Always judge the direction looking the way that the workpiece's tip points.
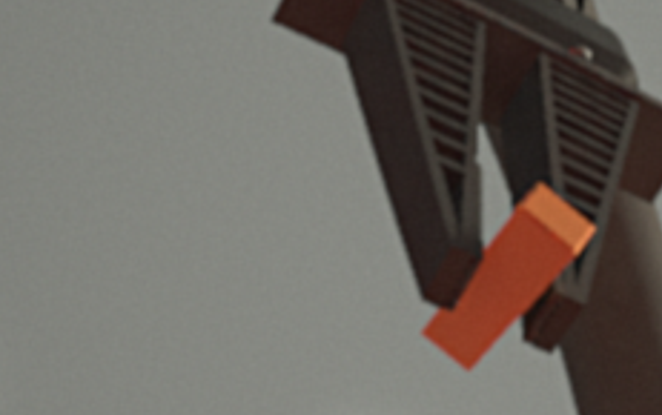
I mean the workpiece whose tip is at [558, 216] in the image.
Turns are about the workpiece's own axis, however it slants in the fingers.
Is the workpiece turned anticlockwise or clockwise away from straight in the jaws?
anticlockwise

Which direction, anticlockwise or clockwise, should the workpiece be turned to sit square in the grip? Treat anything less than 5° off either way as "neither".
clockwise
